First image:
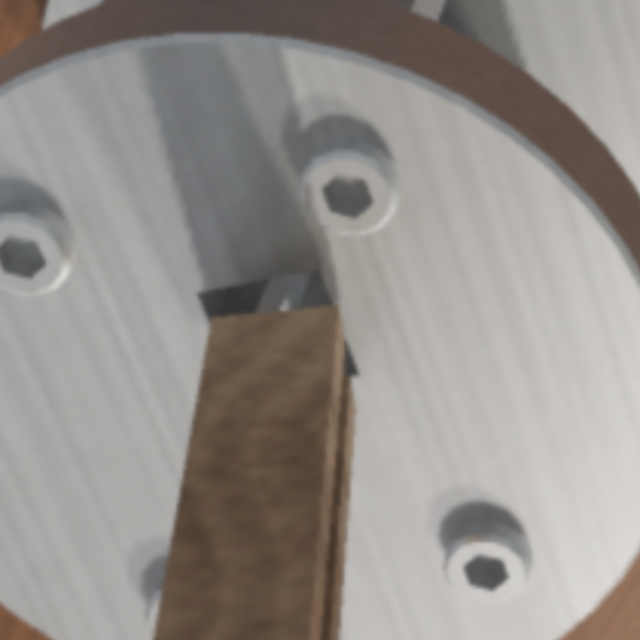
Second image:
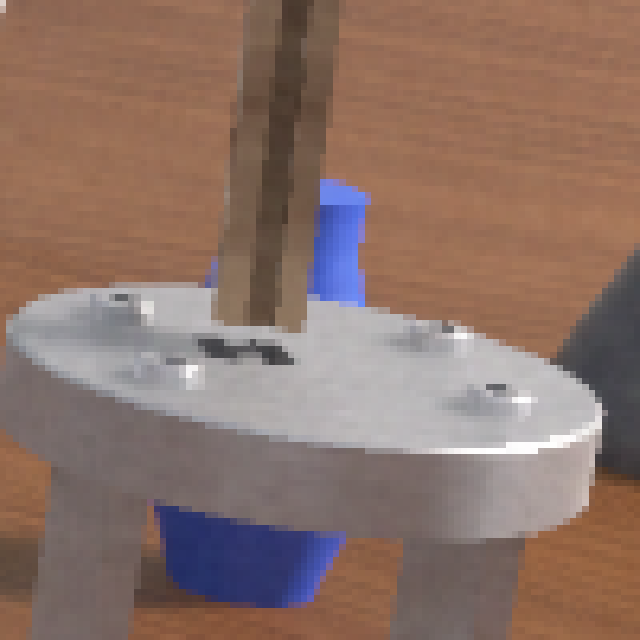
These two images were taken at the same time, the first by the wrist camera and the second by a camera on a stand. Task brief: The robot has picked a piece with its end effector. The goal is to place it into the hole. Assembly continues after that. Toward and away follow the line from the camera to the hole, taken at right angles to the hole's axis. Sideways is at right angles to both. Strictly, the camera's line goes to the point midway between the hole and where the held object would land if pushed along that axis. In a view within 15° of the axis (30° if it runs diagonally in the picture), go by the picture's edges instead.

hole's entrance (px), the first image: (278, 334)
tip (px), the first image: (284, 364)
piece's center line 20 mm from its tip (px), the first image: (259, 570)
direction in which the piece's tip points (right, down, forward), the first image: [-0.15, -0.48, 0.87]
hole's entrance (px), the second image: (244, 350)
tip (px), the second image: (256, 324)
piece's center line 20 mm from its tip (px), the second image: (285, 76)
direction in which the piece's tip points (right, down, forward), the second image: [-0.11, 0.97, 0.20]
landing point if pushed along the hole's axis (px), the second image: (253, 349)
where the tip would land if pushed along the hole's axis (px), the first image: (292, 345)
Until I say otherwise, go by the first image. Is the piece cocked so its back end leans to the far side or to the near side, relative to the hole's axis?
near side
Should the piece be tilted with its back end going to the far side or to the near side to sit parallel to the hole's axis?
far side
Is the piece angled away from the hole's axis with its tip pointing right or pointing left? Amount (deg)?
left, 7°
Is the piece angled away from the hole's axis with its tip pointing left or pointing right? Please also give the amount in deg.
left, 7°
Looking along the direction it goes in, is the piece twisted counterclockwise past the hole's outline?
No.
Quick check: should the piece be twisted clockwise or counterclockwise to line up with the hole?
counterclockwise
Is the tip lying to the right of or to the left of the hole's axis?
right
